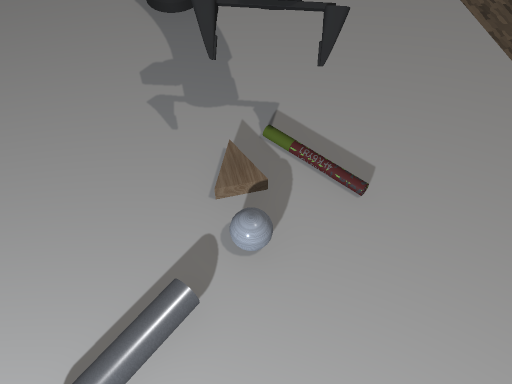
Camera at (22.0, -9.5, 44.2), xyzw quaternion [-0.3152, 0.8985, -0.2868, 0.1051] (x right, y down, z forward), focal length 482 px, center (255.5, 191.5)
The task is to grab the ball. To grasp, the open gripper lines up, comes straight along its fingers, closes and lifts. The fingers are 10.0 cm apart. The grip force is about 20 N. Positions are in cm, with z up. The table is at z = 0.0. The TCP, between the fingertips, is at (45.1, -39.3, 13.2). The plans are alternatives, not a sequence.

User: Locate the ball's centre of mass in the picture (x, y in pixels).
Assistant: (251, 229)

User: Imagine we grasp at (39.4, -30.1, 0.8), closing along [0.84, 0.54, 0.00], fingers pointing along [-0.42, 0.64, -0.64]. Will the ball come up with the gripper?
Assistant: No

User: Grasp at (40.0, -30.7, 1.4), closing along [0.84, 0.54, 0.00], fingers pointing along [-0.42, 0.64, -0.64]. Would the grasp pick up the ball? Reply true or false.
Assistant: false
